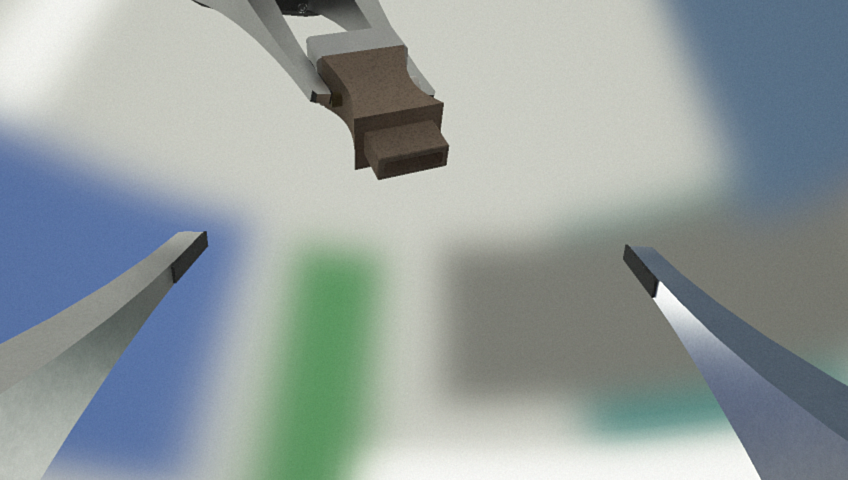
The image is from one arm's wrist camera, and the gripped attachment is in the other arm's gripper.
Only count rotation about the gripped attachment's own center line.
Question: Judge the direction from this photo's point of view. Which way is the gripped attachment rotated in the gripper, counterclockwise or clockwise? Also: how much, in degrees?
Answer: 14.0° counterclockwise

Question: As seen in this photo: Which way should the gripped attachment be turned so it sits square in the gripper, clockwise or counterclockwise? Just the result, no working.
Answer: clockwise

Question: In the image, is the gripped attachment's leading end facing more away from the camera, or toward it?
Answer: toward
